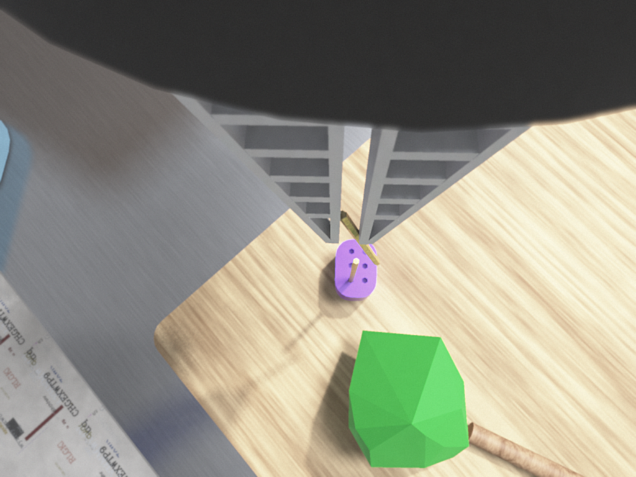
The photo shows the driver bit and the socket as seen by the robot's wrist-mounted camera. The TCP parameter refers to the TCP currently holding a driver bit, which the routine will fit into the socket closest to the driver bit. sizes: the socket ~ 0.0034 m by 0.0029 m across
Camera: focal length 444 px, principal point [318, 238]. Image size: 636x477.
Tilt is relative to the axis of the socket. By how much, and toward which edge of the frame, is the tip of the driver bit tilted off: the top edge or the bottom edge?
3° toward the bottom edge
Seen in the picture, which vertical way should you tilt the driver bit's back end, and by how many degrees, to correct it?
Down, 3°
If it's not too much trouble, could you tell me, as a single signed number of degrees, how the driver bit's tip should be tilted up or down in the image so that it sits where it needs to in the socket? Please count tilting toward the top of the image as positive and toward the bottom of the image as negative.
+3°
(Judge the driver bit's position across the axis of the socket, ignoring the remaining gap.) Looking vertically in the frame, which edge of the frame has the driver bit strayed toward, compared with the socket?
The bottom edge
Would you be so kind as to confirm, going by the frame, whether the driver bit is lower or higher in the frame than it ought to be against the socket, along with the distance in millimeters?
Lower, 1.0 mm
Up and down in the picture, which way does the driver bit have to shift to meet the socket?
Up
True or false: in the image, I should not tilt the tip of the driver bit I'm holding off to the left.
False
